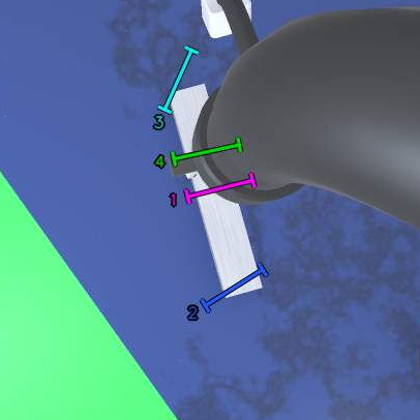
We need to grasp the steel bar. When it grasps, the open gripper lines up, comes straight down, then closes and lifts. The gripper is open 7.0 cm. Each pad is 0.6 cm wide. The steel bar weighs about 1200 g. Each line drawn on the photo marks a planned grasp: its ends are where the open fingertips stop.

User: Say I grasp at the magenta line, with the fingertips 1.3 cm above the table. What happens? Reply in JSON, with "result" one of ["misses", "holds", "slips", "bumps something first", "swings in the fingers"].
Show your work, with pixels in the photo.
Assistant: Open fingertips: [187, 196] and [252, 180]
Way in: clear.
The fingers overlap it by 0.5 cm from their tips.
Width at the pads: 3.8 cm
Once gripped, the pads press on it head-on.
Weight: about 1200 g
Center of mass: [214, 190], 0.0 cm horizontally from the middle of where it's gripped
The pads can hold that.
Answer: {"result": "holds"}
